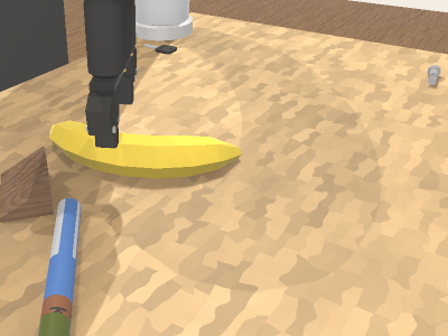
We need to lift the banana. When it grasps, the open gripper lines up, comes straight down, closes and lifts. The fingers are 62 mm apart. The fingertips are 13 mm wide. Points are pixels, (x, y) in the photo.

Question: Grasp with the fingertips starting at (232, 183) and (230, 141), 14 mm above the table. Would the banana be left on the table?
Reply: Yes.
